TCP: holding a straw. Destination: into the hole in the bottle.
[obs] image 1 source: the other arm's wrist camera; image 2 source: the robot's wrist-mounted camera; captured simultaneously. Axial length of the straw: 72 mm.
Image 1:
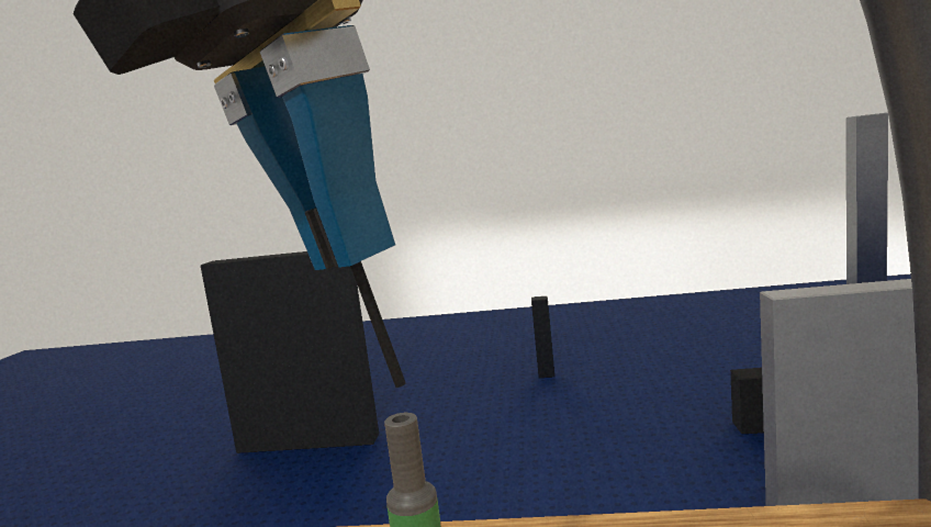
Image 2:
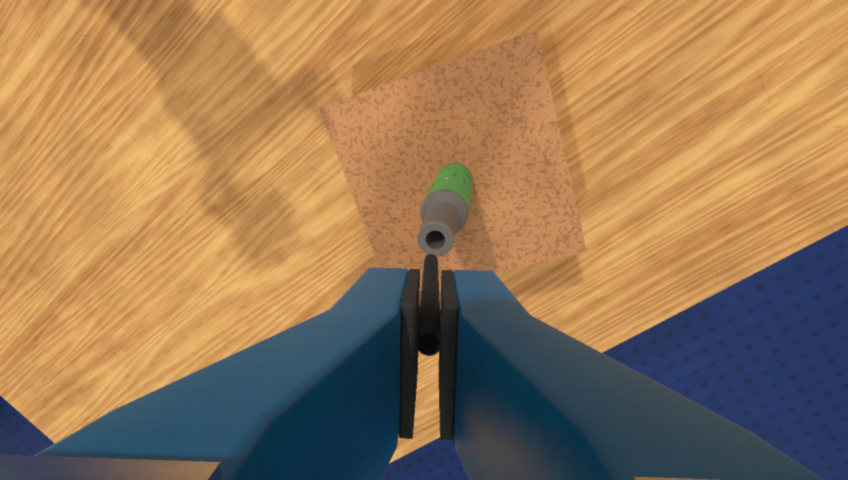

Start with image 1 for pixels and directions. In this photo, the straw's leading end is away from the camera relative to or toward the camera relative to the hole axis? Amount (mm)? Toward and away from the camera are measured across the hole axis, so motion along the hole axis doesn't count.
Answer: Away, 1.6 mm
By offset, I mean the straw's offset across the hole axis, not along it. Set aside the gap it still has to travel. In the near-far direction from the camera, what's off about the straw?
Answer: It's too far from the camera.
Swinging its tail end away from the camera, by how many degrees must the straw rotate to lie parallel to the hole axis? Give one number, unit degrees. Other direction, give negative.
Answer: 0.8
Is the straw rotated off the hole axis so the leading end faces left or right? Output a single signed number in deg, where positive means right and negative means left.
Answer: 11.7
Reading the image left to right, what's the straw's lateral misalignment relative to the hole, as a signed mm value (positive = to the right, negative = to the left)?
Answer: +2.0 mm
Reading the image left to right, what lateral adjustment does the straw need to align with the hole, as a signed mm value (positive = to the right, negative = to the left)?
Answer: -2.0 mm
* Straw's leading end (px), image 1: (400, 384)
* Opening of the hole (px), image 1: (400, 418)
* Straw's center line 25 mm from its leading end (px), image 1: (381, 332)
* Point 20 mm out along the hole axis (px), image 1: (394, 375)
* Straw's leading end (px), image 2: (431, 260)
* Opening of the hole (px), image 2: (435, 239)
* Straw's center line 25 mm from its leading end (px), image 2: (430, 278)
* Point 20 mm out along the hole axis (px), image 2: (428, 259)
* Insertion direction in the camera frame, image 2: [0.13, -0.33, 0.93]
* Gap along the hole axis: 14.7 mm
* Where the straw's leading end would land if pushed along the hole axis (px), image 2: (435, 246)
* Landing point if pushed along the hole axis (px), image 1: (405, 416)
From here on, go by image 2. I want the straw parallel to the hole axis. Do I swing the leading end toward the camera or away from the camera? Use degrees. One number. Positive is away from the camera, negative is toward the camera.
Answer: -11.2
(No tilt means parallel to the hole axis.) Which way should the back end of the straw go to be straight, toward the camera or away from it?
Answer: Away from the camera, by 11.2°.
